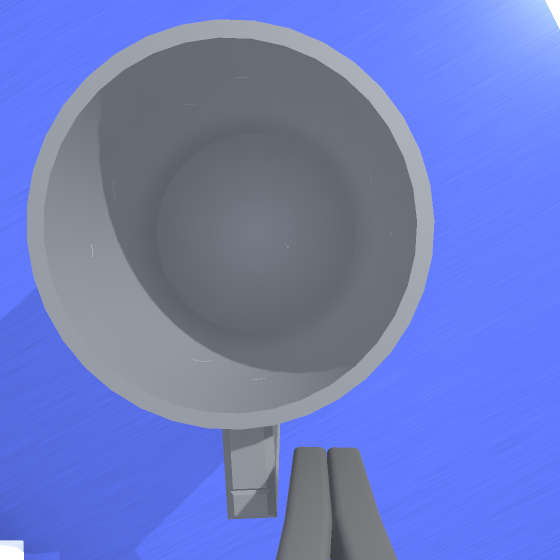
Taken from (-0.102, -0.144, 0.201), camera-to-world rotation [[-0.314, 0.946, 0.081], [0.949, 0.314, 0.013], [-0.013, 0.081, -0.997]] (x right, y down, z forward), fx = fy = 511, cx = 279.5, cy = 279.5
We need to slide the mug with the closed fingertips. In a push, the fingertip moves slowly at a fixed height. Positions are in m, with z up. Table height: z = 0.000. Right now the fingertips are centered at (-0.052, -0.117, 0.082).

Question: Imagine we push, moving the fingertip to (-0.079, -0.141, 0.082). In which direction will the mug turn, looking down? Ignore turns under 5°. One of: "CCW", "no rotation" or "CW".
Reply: no rotation
